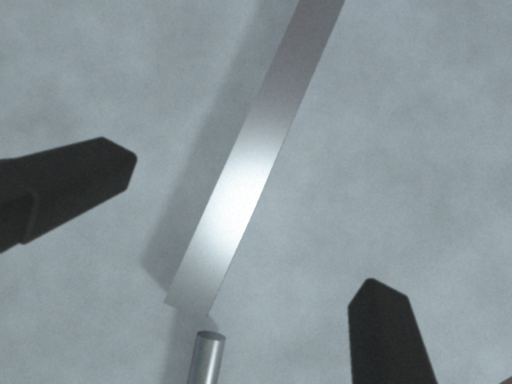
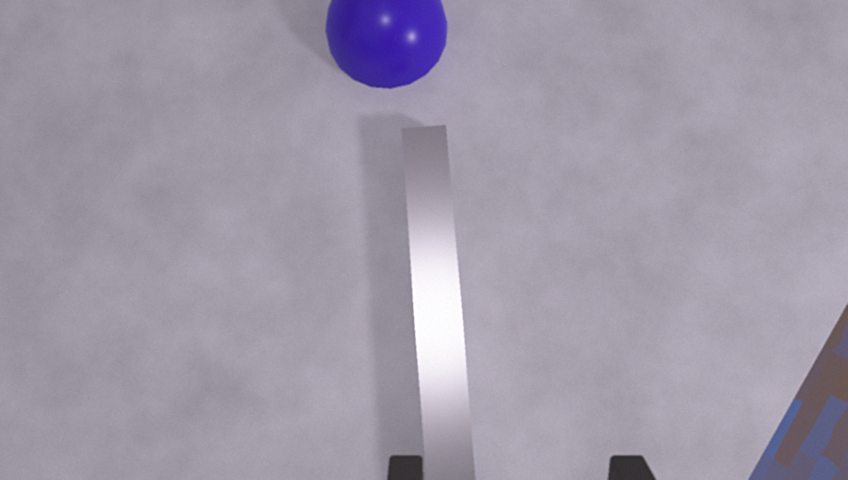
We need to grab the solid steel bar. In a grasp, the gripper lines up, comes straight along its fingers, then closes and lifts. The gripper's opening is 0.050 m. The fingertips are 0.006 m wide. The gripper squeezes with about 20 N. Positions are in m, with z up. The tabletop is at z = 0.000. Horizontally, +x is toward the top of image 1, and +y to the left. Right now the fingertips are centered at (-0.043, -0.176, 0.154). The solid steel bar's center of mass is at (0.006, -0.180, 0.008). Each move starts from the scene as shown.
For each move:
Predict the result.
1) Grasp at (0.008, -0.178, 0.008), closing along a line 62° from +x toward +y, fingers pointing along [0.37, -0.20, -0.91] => It's held firmly, and lifts cleanly.
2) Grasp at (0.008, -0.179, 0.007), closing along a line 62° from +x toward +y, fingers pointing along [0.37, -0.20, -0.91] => It's held firmly, and lifts cleanly.
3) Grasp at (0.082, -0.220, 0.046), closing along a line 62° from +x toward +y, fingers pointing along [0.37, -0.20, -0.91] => The fingers miss it, and close on air.
